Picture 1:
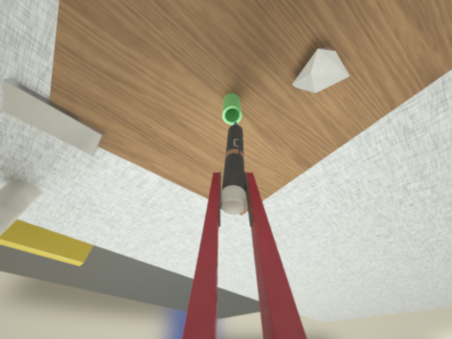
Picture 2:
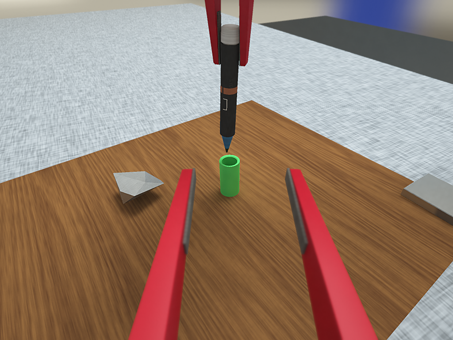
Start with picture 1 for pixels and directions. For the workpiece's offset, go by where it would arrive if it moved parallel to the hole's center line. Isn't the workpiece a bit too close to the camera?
No
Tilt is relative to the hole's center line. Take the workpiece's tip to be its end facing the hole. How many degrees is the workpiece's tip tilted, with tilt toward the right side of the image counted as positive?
3°
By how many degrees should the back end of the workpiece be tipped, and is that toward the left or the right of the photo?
3°, toward the right.
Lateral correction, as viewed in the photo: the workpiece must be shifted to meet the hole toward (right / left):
Left
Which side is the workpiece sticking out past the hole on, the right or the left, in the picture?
right
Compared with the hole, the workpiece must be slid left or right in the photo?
Left
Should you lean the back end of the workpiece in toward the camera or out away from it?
away
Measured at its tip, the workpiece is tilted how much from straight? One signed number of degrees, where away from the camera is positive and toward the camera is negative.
+3°
